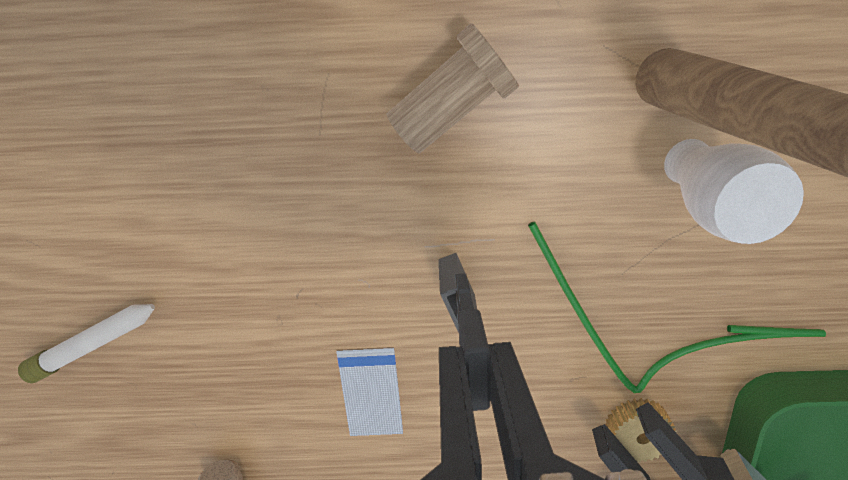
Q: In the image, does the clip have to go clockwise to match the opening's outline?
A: No.
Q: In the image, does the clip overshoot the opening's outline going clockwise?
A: Yes.
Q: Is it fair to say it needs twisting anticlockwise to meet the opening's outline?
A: Yes
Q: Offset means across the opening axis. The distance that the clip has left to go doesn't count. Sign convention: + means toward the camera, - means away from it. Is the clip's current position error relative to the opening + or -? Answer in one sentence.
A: The error is +.
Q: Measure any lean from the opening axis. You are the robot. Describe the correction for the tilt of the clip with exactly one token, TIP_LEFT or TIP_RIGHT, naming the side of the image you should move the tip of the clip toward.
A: TIP_RIGHT
